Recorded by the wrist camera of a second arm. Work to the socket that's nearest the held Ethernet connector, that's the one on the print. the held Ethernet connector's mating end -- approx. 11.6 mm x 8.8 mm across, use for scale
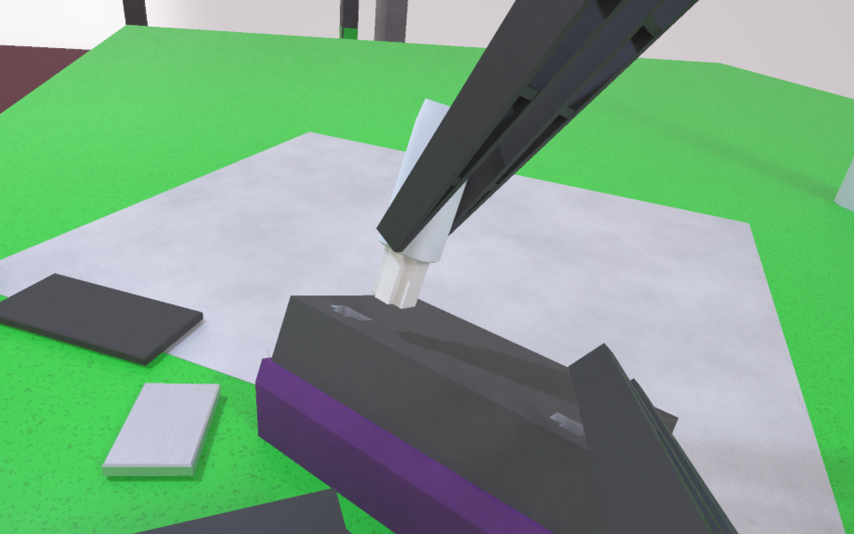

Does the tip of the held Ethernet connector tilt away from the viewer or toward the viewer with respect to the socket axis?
Away
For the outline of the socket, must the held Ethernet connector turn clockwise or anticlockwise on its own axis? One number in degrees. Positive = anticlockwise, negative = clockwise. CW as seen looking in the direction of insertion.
2
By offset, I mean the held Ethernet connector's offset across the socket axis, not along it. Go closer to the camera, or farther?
Farther.
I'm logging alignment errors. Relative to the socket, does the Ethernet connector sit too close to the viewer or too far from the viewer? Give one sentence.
It sits too close to the viewer.
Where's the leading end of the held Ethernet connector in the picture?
x=392, y=299
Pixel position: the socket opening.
x=351, y=312
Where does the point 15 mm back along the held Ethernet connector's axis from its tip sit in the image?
x=408, y=251
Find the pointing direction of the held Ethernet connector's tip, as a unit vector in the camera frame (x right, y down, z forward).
[-0.31, 0.92, 0.25]
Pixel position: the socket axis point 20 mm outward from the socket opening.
x=371, y=250
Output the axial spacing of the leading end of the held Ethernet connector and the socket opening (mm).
10 mm
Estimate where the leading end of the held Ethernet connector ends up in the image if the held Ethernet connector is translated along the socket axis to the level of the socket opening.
x=382, y=331
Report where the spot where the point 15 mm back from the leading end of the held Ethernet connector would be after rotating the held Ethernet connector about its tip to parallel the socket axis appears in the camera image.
x=409, y=250
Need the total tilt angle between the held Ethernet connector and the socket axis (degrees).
7°
